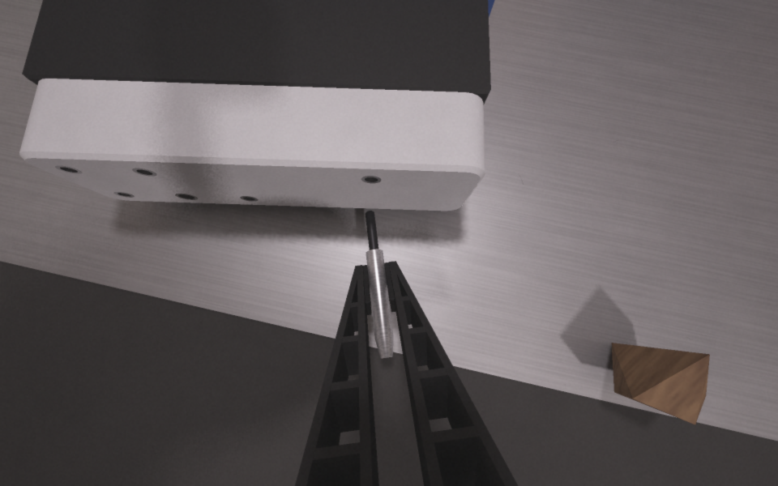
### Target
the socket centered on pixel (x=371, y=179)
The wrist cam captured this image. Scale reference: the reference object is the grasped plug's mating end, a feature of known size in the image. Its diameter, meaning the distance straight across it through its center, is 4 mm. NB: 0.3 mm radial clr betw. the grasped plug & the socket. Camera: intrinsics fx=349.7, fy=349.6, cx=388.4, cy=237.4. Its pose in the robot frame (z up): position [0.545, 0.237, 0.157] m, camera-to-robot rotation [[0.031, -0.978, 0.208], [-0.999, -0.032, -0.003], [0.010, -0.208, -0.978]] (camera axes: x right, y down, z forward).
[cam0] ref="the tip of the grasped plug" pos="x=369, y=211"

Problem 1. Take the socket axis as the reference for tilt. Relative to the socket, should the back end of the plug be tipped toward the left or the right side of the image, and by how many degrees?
Toward the left side, 8 degrees
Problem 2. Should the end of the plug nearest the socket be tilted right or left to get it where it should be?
right
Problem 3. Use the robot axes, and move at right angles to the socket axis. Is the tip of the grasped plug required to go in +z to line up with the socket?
Yes
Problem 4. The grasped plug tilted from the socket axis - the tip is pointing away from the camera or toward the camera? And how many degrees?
Away, 8°
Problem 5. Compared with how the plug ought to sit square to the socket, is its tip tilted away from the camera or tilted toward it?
Away from the camera
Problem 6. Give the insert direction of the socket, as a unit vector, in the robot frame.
[1.00, 0.00, 0.00]
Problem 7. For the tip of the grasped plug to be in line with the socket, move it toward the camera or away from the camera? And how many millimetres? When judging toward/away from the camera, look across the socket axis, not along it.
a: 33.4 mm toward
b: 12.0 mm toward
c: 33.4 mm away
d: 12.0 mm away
a
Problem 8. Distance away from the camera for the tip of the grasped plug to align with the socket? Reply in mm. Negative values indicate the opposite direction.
-33.4
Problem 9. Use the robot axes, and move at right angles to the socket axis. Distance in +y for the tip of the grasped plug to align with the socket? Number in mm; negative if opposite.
-1.9
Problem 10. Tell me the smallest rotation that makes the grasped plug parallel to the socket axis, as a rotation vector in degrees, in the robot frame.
[0, -7, -9]
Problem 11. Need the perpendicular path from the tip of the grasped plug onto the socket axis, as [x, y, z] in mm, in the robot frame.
[0.0, -1.9, 33.3]
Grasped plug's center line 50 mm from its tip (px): x=383, y=331
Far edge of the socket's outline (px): x=371, y=182
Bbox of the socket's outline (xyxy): [364, 177, 378, 182]
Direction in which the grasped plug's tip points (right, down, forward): [-0.12, -0.94, 0.32]
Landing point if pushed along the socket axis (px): x=369, y=208
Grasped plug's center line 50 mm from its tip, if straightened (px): x=364, y=332
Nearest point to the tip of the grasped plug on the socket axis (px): x=371, y=184
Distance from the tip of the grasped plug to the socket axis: 33.4 mm
